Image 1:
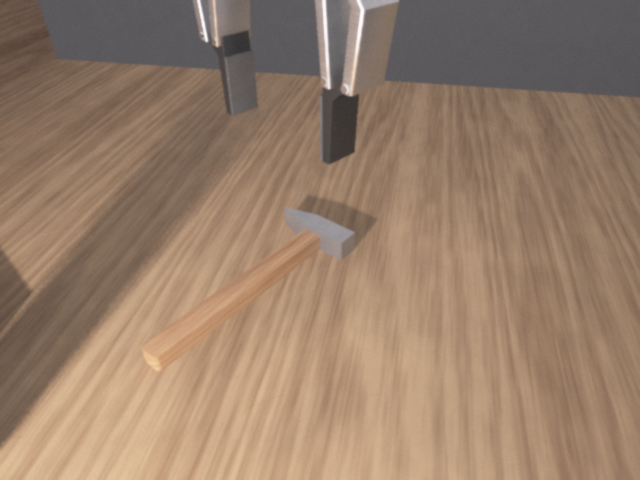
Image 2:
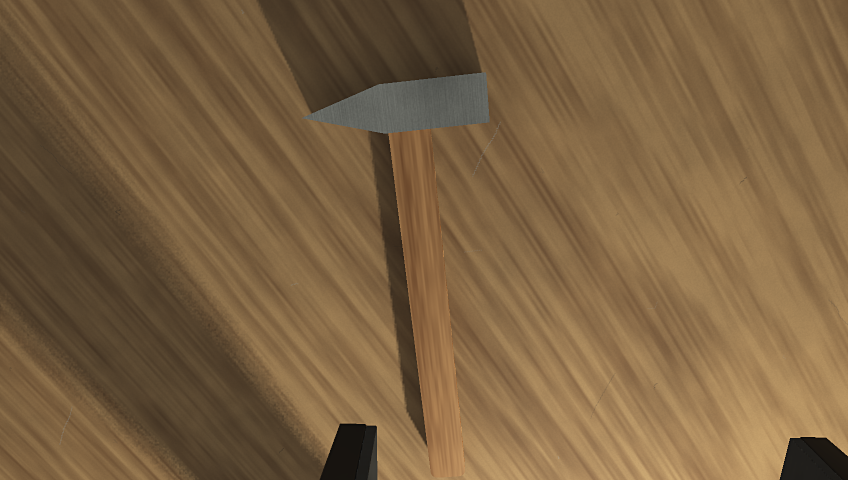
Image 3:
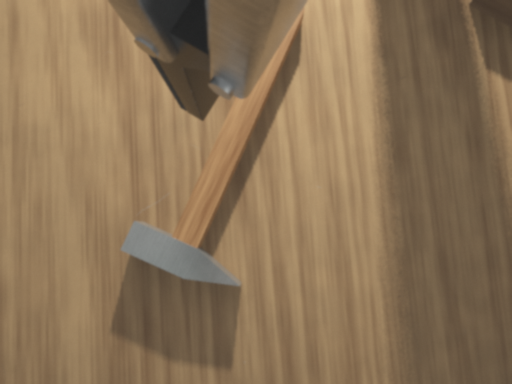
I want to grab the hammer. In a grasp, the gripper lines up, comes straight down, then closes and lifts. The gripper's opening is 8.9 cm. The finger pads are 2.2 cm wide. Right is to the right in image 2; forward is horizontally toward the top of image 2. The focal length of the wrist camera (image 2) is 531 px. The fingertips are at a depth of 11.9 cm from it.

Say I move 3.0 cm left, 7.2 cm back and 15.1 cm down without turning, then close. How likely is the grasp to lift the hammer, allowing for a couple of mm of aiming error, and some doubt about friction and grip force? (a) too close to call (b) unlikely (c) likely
a

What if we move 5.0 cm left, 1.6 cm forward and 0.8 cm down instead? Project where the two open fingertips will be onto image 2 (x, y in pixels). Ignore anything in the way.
(164, 382) and (548, 393)
